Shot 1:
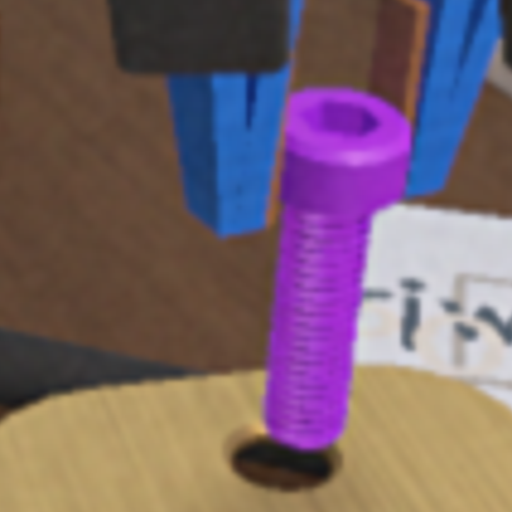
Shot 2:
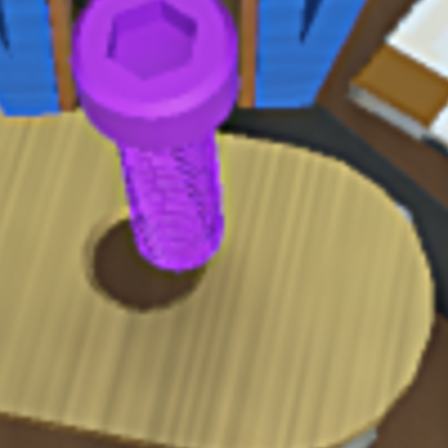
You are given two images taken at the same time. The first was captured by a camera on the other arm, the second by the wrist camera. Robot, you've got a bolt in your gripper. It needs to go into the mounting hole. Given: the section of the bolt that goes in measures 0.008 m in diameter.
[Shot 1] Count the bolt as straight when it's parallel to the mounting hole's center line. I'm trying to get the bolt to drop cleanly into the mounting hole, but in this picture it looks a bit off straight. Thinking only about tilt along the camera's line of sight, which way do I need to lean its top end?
Away from the camera
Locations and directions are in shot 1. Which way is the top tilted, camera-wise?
Toward the camera.
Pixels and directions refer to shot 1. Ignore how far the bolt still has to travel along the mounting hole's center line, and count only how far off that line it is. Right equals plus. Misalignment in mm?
1.6 mm
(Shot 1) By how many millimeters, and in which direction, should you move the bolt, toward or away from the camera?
3.1 mm toward the camera
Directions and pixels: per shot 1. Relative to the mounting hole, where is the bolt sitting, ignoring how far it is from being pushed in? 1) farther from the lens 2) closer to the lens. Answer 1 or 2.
1
